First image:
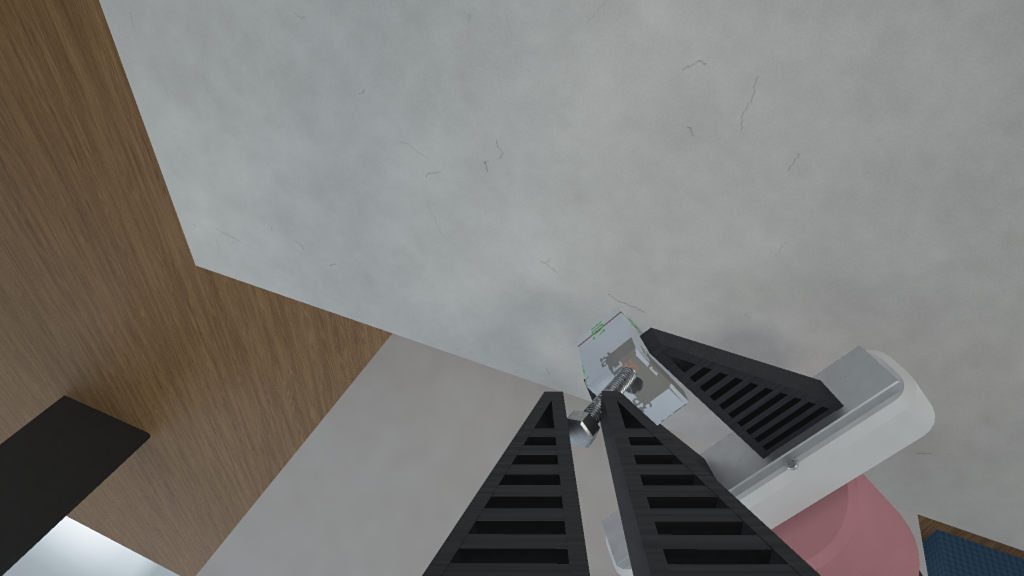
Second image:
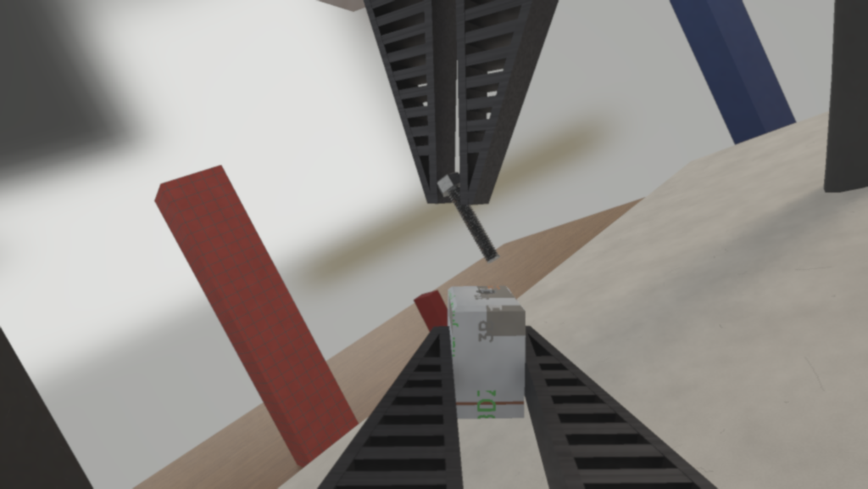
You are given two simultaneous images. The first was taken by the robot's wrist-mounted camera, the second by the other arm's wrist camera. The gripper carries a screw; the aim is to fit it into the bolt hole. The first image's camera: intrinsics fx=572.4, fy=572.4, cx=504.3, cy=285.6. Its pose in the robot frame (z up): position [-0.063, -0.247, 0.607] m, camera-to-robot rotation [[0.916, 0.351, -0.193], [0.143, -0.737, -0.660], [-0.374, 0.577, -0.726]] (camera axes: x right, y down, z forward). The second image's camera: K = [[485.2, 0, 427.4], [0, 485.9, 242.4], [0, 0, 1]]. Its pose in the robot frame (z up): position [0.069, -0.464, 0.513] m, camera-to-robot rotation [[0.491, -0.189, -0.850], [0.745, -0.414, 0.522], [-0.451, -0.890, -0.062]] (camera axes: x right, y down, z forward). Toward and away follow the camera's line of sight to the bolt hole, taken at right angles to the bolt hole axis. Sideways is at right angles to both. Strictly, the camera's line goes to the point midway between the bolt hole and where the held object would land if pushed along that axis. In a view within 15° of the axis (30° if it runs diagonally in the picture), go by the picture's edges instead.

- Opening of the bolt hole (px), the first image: (633, 385)
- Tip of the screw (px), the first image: (629, 373)
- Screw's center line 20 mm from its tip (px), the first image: (597, 409)
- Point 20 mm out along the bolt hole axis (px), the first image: (647, 424)
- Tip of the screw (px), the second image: (493, 260)
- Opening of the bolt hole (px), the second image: (485, 291)
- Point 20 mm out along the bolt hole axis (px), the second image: (486, 225)
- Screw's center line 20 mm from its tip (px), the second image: (463, 207)
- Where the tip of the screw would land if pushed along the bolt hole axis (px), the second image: (493, 285)
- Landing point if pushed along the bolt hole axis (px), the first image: (624, 359)
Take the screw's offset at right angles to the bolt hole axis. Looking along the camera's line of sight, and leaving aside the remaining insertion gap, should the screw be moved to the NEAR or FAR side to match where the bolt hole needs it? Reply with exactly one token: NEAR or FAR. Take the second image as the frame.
NEAR
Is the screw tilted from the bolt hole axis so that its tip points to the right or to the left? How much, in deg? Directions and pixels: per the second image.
29.5 degrees right
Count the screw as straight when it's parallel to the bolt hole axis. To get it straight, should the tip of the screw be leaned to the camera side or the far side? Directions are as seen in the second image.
Lean it 18.4° to the far side.
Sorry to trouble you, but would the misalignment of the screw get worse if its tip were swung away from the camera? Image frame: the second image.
No
